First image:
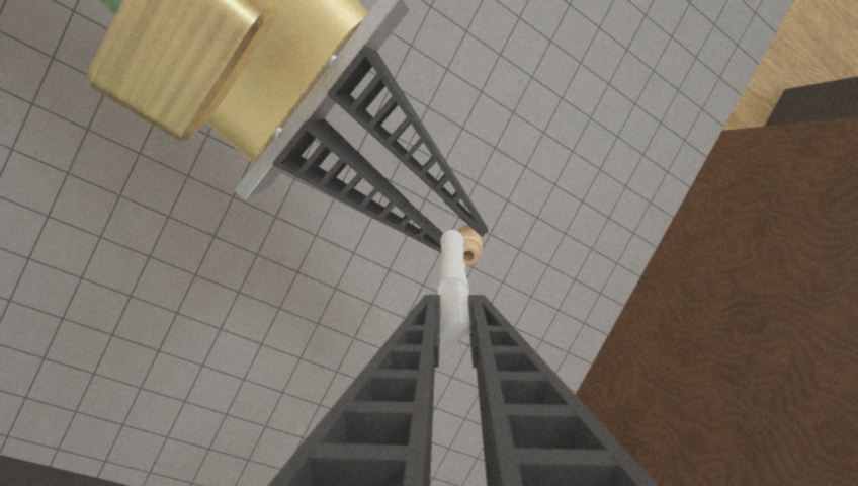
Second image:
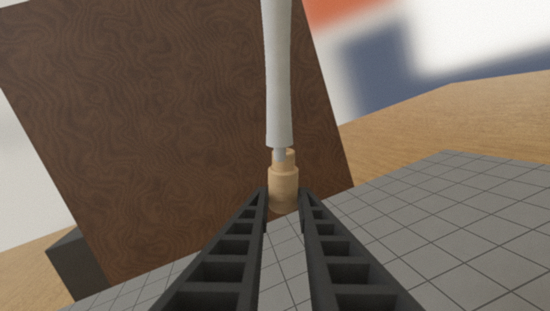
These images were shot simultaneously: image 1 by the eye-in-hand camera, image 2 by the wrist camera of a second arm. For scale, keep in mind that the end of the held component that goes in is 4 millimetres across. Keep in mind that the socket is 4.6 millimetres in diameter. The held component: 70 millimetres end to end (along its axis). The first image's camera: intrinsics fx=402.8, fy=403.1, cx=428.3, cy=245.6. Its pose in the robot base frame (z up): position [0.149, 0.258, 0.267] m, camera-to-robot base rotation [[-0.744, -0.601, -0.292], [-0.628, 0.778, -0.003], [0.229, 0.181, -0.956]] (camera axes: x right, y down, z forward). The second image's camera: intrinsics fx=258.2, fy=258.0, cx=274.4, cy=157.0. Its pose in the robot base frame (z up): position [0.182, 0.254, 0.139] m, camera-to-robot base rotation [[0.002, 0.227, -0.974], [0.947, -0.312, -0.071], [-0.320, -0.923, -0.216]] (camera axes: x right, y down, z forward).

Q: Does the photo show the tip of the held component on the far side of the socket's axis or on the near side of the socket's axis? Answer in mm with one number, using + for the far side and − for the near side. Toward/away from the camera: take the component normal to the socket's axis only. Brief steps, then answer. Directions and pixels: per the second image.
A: The second image: tip at (280, 160), socket at (283, 150)
The first image: tip at (452, 236), socket at (468, 255)
Let g be the gap along the axis, d the offset away from the second image's camera, and s the offset to the right in the second image
s ≈ -1.2 mm
In the second image it looks -3.2 mm out along the axis: 0.94 g + 0.33 d = -3.2
In the first image it looks -6.1 mm across the axis (right is positive): 0.68 d - 0.73 s = -6.1
Solving: g = 0.2 mm, d = -10.3 mm
=> -10.3

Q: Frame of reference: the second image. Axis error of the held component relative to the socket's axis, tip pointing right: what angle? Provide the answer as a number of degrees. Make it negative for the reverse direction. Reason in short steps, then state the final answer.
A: Tip at (280, 160)
30 mm back along its center line: (277, 63)
If it were straight, that would be at (280, 63)
The difference has a component of 2.9 px left
At about 3.44 px/mm, that's 2.9 / 3.44 = 0.8 mm
Its rear end leans asin(0.8 / 30) = 2° that way, so its tip points right
=> 2

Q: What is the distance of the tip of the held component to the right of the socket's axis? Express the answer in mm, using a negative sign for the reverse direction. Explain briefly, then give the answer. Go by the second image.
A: Tip at (280, 160), socket at (283, 150)
Gap along the axis ≈ 0.2 mm
Pushed straight in, it lands at (280, 160)
Its miss has a component of 3.4 px left
Scale that way ≈ 2.87 px/mm
Offset = 3.4 / 2.87 = 1.2 mm
=> -1.2
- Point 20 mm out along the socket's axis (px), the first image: (468, 276)
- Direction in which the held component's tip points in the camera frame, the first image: [0.04, -0.33, 0.94]
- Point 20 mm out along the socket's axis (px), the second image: (284, 95)
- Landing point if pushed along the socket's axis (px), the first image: (452, 236)

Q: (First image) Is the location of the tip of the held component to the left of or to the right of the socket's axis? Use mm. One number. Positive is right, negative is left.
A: -6.6

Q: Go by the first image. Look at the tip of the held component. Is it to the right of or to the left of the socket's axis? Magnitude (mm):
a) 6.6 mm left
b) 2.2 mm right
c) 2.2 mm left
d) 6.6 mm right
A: a
